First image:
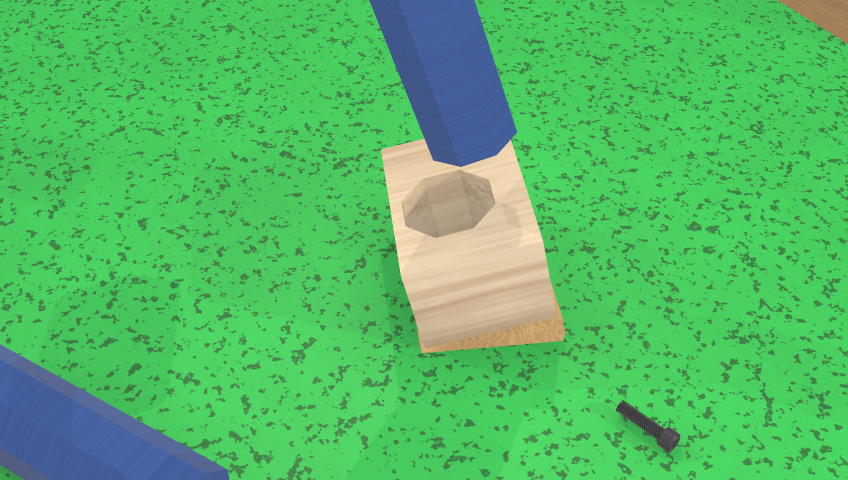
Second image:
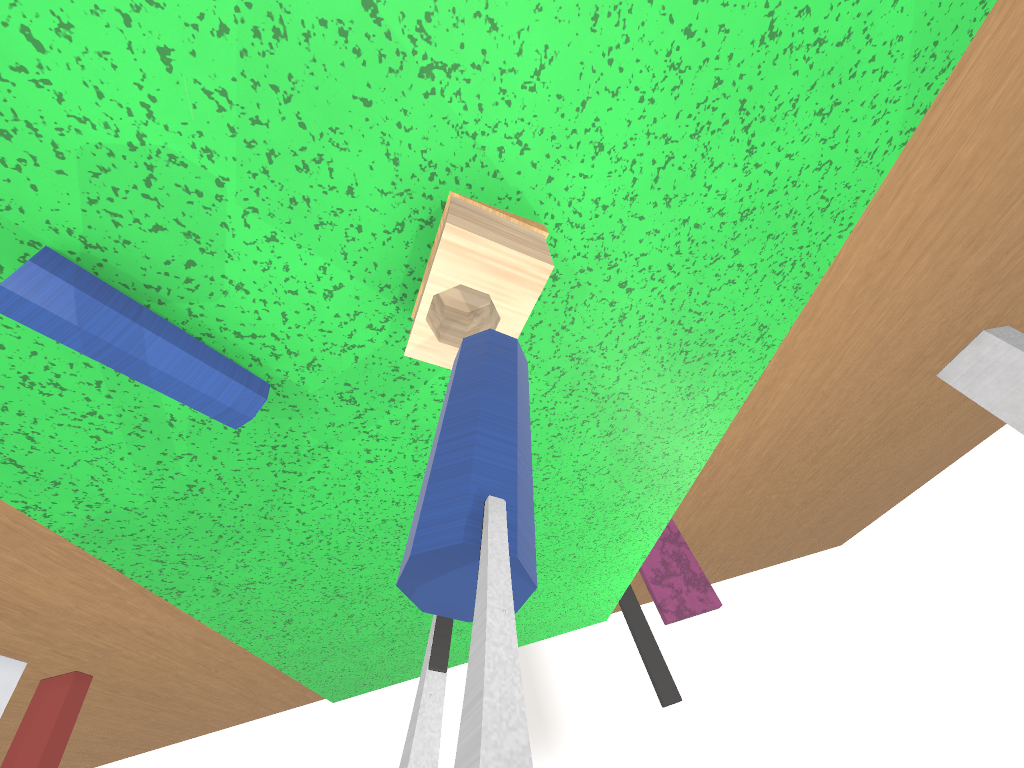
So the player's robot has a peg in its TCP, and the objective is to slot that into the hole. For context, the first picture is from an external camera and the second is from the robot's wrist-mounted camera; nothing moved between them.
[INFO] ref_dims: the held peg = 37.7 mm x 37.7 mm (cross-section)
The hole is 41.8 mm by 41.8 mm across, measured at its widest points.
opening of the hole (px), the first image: [447, 202]
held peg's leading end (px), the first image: [472, 136]
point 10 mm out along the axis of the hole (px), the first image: [443, 186]
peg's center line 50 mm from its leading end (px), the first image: [437, 39]
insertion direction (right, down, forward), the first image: [0.21, 0.70, 0.68]
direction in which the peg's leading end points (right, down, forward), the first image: [0.31, 0.72, 0.62]
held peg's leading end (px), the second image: [490, 362]
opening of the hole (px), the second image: [463, 319]
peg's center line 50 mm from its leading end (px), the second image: [484, 418]
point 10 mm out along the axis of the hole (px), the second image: [462, 327]
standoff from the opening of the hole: 34.2 mm
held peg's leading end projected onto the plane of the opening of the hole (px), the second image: [490, 329]
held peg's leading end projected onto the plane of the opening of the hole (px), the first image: [485, 194]
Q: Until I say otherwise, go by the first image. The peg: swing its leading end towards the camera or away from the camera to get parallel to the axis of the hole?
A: away
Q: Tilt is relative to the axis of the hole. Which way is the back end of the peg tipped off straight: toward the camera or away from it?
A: The back end is tipped away from the camera.
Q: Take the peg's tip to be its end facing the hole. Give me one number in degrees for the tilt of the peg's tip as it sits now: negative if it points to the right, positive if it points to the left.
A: -6°
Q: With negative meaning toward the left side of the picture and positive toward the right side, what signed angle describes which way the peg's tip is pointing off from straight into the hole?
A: +6°
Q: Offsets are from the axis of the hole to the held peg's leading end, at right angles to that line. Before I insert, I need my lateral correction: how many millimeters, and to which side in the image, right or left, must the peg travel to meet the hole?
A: 17.8 mm, left
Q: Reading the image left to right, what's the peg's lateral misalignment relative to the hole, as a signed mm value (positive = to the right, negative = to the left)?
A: +17.8 mm
